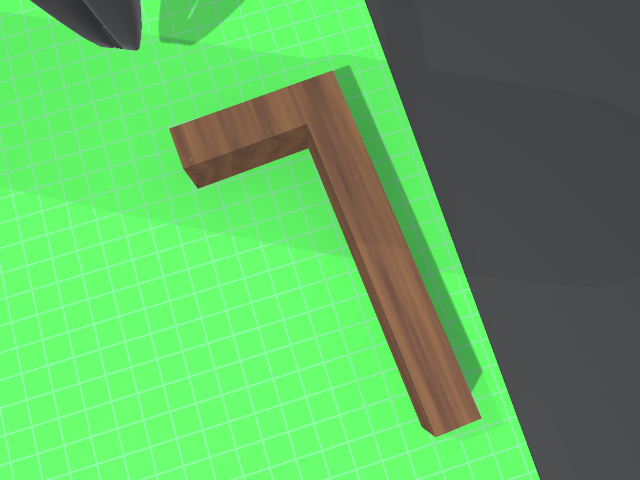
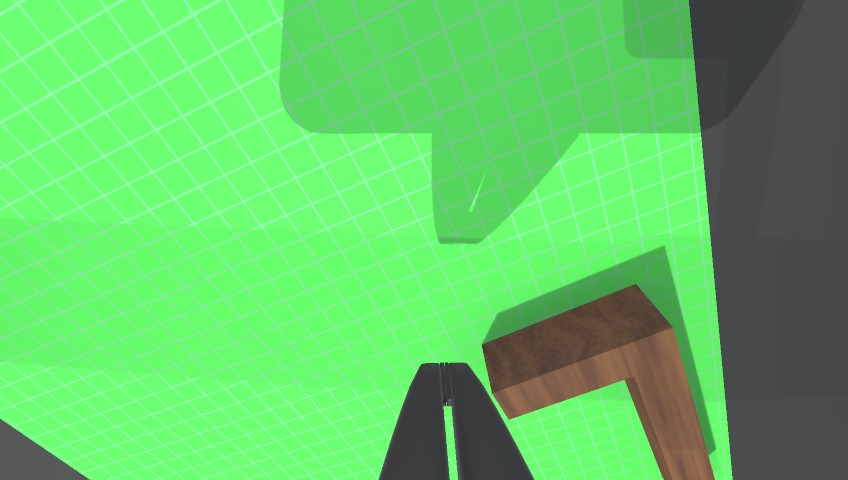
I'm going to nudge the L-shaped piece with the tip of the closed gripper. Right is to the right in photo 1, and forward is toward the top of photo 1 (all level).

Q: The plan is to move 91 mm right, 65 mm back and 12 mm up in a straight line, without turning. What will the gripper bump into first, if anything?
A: Nothing
